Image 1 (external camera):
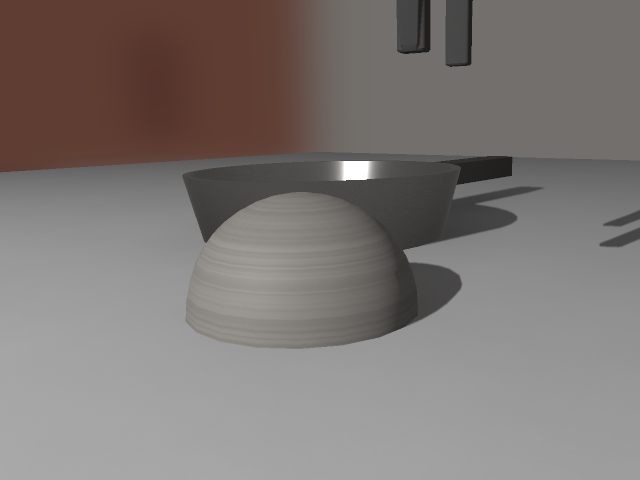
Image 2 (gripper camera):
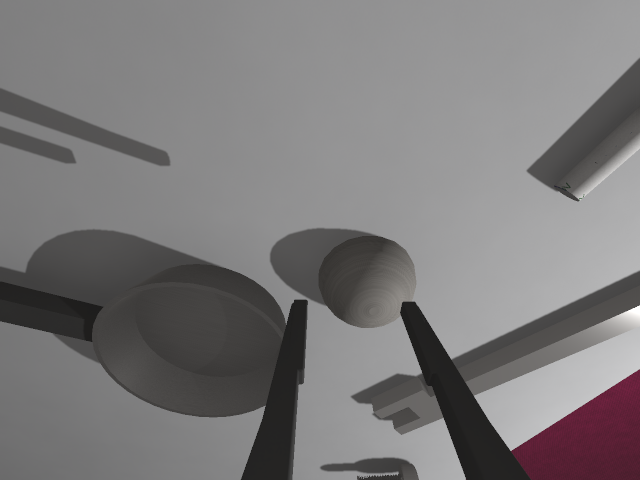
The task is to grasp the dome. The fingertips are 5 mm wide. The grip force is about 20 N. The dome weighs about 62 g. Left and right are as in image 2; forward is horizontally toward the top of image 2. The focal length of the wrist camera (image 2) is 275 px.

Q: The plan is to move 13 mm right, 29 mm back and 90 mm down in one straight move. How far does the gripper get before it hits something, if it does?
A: About 49 mm

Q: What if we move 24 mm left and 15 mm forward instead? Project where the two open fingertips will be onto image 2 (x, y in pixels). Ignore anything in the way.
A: (252, 278) and (351, 280)

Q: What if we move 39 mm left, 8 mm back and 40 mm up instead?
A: (190, 402) and (314, 403)

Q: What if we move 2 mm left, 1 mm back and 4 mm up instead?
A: (302, 312) and (397, 313)

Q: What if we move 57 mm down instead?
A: (310, 245) and (377, 246)

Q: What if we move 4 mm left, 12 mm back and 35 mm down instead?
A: (303, 281) and (376, 282)

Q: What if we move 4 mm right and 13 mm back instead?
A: (315, 325) and (404, 327)

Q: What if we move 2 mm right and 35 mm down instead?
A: (313, 264) and (388, 265)

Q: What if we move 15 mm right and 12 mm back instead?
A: (339, 325) and (428, 326)
